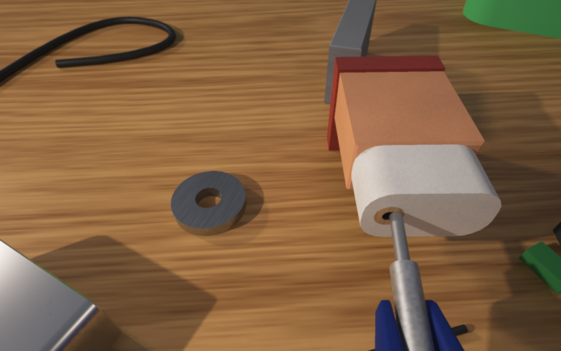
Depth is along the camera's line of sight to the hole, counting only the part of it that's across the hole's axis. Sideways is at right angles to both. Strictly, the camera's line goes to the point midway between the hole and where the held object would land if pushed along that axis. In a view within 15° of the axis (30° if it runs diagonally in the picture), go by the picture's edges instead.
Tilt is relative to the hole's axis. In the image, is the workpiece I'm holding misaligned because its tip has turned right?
Yes
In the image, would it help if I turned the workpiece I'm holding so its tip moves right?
No
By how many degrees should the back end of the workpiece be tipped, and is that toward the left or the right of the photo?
5.0°, toward the right.
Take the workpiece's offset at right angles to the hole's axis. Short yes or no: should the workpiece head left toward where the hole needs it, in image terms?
Yes
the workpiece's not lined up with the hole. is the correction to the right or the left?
to the left
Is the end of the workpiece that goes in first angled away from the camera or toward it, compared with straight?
away
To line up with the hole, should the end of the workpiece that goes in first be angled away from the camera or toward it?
toward
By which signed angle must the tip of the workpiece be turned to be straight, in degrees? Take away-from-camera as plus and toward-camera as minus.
-2.2°
